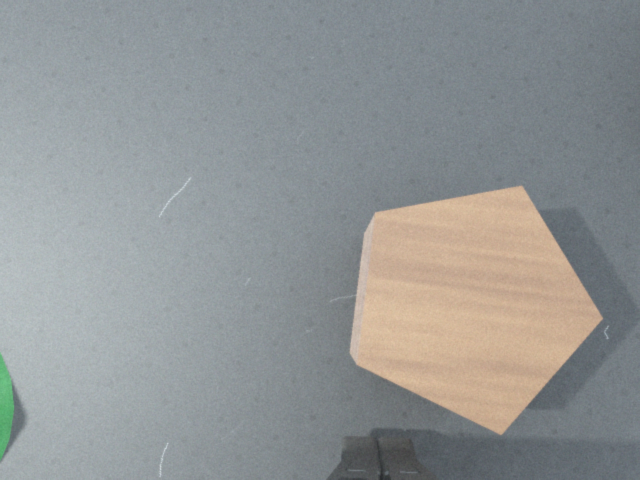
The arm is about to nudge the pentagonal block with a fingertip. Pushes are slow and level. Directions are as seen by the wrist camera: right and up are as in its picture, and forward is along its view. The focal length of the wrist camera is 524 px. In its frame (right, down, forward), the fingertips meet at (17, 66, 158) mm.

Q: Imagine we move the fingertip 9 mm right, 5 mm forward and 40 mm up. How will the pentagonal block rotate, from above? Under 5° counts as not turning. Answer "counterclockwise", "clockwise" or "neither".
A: clockwise

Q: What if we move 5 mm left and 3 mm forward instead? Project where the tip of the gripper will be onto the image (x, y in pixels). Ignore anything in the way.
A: (358, 453)

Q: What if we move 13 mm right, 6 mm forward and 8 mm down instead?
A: (414, 476)

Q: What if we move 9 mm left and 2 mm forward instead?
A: (345, 455)
